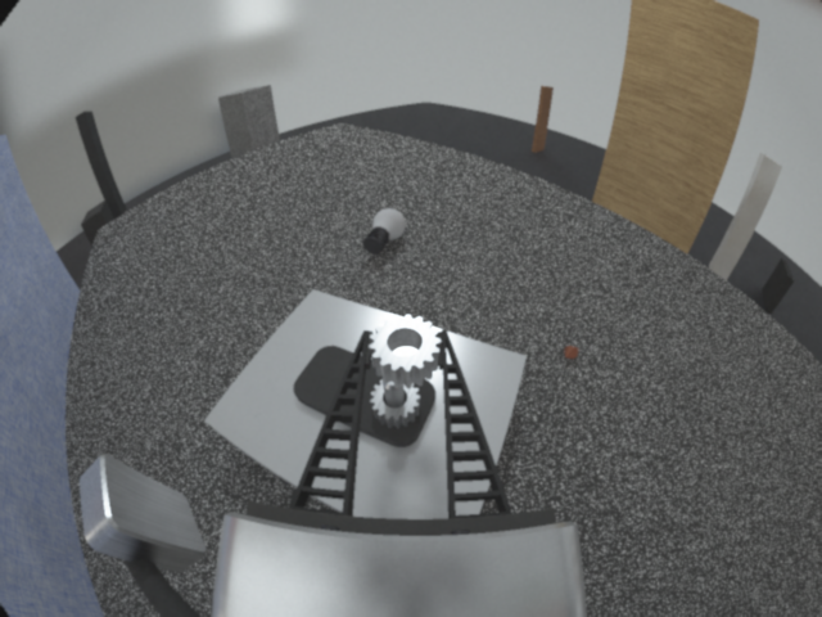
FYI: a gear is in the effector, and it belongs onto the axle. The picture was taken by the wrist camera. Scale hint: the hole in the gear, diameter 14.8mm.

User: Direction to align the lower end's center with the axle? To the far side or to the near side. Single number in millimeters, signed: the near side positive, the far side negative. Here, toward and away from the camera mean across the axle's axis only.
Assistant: -10.1
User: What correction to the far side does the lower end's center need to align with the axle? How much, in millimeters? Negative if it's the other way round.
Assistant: 10.1
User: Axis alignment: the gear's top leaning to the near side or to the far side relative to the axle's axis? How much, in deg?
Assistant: 0°
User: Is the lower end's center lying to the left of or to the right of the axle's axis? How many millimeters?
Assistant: Right, 7.3 mm
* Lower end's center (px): [406, 360]
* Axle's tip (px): [392, 379]
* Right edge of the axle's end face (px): [399, 378]
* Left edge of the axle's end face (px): [385, 380]
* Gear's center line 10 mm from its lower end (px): [405, 346]
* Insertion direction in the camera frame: [0.00, 0.69, 0.72]
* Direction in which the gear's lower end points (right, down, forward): [0.00, 0.69, 0.72]
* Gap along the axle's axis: 30.5 mm
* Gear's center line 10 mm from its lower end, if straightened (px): [405, 346]
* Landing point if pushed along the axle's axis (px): [408, 394]
